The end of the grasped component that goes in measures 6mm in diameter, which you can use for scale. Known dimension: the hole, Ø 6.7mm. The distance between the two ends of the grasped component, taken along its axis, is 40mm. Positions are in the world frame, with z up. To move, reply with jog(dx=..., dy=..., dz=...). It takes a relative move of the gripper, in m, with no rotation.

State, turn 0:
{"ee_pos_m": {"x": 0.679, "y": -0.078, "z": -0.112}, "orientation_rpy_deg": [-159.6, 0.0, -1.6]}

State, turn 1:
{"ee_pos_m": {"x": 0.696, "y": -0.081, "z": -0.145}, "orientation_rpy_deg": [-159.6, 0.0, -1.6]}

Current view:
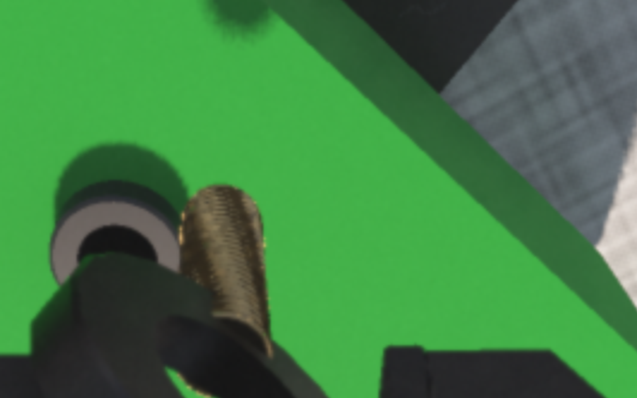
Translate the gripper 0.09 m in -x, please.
jog(dx=-0.090, dy=0.000, dz=0.000)
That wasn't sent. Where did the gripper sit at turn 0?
{"x": 0.679, "y": -0.078, "z": -0.112}
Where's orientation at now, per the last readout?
[-159.6, 0.0, -1.6]
